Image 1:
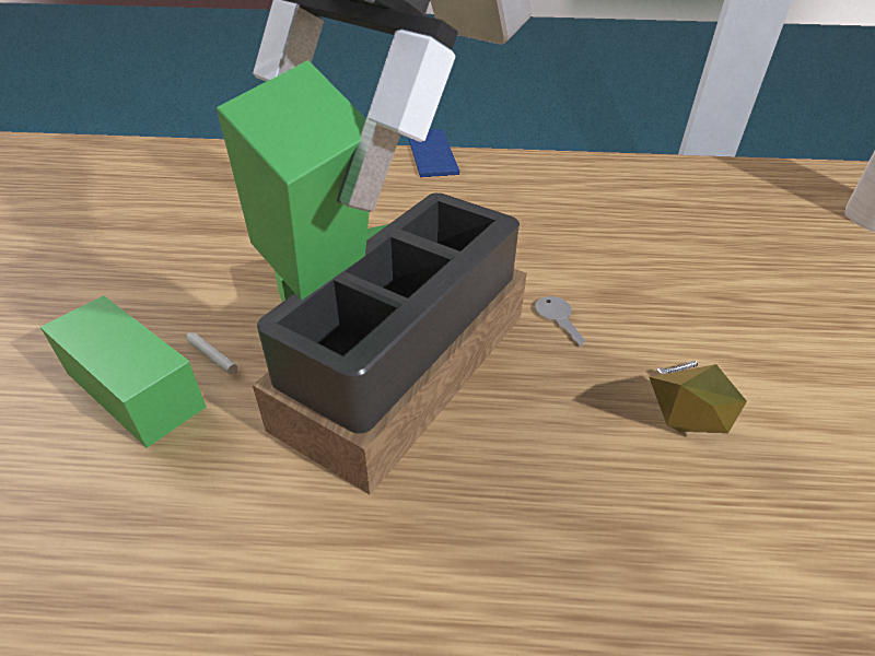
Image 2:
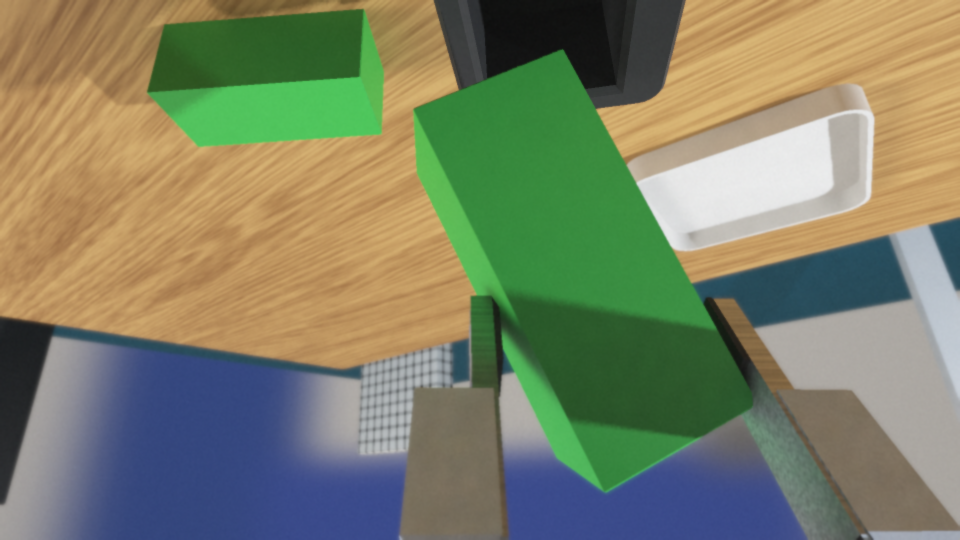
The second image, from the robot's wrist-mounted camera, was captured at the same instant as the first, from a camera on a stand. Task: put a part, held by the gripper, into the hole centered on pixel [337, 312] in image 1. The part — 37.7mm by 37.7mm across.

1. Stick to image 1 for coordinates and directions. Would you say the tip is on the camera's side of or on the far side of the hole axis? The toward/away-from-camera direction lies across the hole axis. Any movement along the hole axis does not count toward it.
Far side
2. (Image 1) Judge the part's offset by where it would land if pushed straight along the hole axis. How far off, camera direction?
18.7 mm too far from the camera.
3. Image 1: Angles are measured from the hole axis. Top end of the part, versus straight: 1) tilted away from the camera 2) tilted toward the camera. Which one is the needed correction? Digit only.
1
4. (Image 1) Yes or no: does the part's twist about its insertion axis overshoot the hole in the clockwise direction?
Yes
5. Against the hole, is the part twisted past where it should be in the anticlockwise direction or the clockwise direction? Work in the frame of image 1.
clockwise
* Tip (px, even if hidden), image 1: x=308, y=250
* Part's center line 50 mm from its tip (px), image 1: x=303, y=187
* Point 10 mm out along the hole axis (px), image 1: x=335, y=295
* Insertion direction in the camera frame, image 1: [-0.01, 0.75, 0.66]
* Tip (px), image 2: x=480, y=116
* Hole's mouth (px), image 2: x=549, y=50
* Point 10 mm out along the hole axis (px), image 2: x=553, y=77
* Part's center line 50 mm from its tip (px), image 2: x=569, y=288
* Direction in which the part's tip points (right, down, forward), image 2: [-0.44, -0.89, 0.12]
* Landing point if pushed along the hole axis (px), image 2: x=477, y=44
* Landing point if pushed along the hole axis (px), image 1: x=315, y=291
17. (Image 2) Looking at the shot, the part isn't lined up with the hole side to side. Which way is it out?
Left
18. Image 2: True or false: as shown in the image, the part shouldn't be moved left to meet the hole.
True
